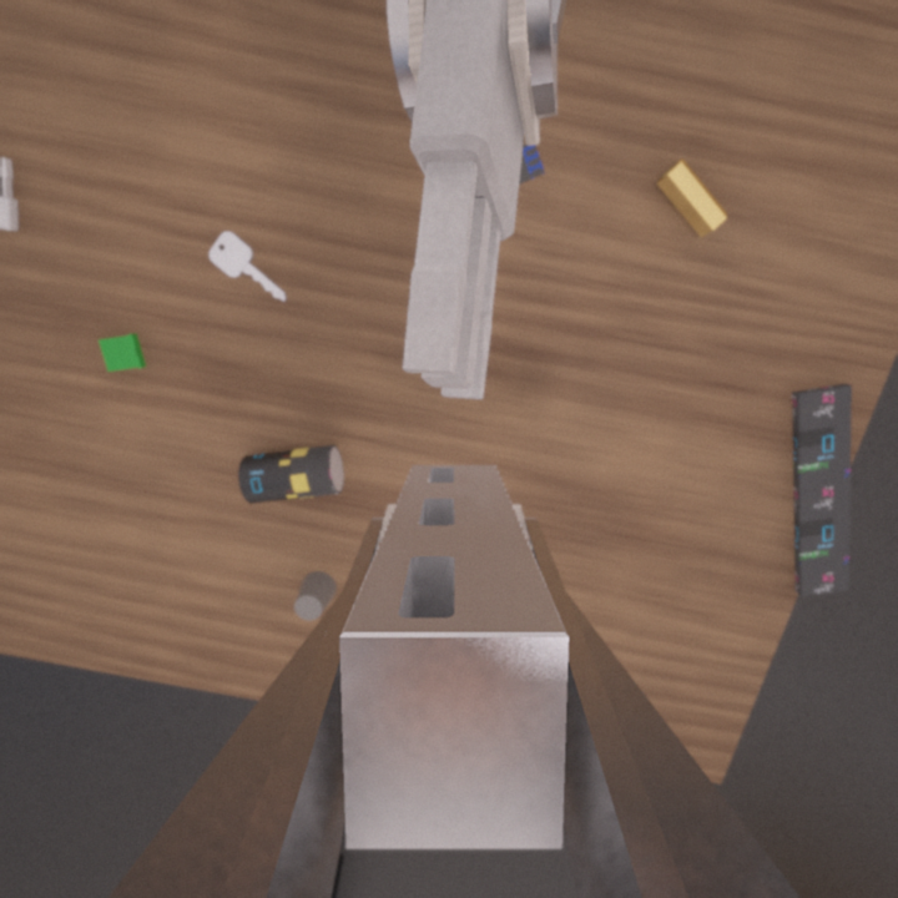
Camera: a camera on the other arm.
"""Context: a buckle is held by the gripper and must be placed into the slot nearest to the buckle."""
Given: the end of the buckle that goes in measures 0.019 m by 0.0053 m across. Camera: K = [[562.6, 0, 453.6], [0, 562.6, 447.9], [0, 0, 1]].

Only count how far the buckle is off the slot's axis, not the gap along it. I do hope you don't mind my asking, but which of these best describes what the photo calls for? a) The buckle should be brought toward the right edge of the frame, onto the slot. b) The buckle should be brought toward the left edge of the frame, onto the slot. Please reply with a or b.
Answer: b
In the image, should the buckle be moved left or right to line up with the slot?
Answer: Left
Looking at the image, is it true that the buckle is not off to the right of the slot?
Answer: No
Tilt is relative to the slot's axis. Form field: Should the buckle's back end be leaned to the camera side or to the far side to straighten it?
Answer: The back end should be leaned 11° to the camera side.
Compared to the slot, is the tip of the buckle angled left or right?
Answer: Left.
